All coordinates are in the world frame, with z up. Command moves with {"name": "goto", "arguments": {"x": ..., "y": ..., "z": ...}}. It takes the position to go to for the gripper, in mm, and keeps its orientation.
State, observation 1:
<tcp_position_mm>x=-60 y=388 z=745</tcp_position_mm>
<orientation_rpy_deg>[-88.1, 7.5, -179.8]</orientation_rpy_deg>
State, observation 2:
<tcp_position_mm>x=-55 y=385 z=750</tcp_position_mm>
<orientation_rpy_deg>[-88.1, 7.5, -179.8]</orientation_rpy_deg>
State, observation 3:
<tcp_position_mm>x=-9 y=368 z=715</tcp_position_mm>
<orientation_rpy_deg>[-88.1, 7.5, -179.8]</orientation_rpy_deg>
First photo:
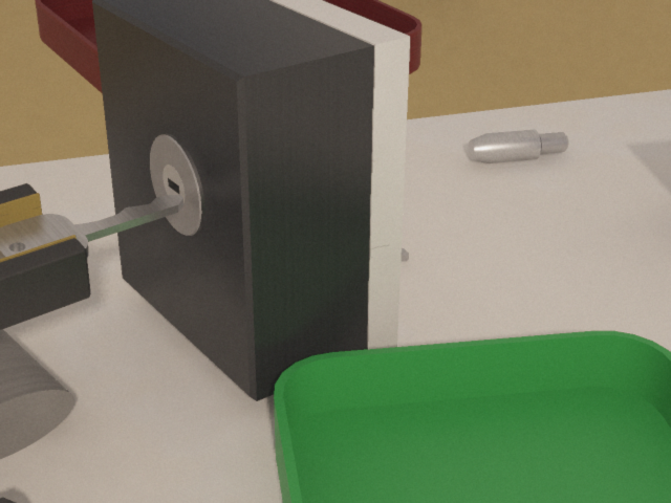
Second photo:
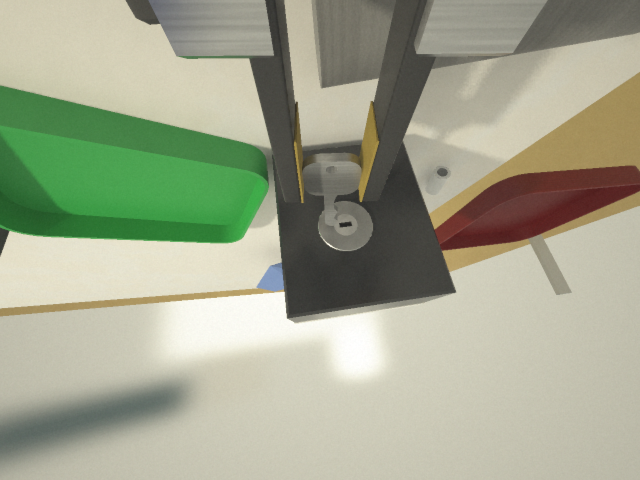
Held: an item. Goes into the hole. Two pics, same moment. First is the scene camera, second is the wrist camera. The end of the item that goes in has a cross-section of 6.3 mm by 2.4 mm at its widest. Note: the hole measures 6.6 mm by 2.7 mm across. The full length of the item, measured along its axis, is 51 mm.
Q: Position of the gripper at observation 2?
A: x=-55 y=385 z=750
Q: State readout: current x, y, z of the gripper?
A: x=-9 y=368 z=715
